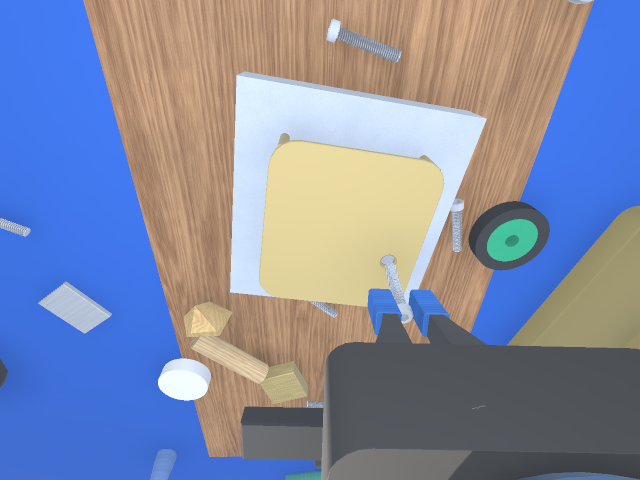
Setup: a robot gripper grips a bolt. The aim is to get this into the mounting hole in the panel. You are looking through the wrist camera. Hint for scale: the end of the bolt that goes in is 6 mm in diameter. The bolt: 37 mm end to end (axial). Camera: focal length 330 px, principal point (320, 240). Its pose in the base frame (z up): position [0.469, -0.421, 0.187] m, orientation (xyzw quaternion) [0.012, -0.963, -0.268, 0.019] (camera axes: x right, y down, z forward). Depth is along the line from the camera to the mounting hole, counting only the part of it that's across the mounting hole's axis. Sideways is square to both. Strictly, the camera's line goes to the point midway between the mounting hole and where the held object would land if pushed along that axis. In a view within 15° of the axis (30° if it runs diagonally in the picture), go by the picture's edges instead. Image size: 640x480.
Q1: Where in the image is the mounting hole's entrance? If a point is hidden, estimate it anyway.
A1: (388, 261)
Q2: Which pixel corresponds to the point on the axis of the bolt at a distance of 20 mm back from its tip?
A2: (396, 291)
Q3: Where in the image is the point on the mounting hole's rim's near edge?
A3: (386, 256)
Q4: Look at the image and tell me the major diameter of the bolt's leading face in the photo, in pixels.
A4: 11
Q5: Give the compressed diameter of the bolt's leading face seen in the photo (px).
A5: 8
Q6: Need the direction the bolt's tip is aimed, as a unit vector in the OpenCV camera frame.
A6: [0.01, -0.57, 0.82]
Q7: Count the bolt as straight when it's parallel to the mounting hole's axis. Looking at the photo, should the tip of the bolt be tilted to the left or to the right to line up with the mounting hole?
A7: To the left.
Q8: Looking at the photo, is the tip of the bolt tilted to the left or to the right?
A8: To the right.
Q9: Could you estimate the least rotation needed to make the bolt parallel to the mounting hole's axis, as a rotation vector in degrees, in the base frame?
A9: [4, -2, 0]
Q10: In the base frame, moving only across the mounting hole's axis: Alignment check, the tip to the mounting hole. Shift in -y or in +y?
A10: -y
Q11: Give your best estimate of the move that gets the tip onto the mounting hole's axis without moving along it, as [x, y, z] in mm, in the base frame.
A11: [1.3, -2.8, 0.0]
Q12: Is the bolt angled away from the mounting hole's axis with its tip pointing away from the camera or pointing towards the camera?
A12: Towards
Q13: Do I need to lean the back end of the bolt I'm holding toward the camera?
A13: Yes.
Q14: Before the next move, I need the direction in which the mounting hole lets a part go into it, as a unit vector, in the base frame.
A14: [0.00, 0.00, -1.00]
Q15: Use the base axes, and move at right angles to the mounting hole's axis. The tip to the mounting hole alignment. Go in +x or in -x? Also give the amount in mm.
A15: 1.3 mm +x
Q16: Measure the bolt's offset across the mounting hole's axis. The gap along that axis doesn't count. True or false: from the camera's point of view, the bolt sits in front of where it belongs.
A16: False
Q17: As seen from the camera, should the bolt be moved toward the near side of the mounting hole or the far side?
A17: near
